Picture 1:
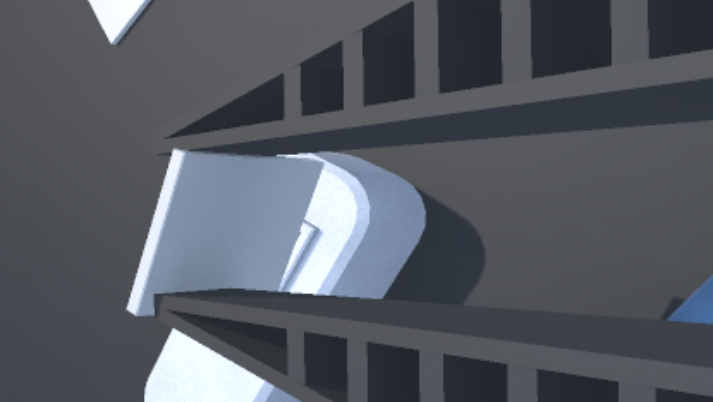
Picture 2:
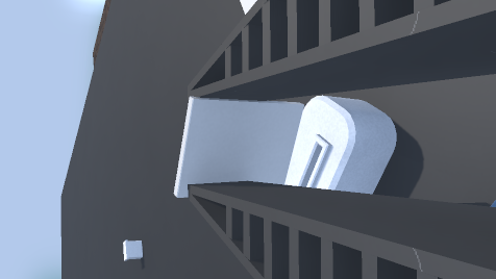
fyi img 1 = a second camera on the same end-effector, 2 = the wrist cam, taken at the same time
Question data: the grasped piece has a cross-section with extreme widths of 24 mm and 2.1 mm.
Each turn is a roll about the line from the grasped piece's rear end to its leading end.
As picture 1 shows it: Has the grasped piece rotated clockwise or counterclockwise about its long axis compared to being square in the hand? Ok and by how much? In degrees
21° clockwise
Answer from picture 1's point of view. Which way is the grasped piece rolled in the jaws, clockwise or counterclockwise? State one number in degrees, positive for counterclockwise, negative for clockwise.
-21
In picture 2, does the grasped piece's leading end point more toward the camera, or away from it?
away
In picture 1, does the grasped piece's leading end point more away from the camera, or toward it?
away
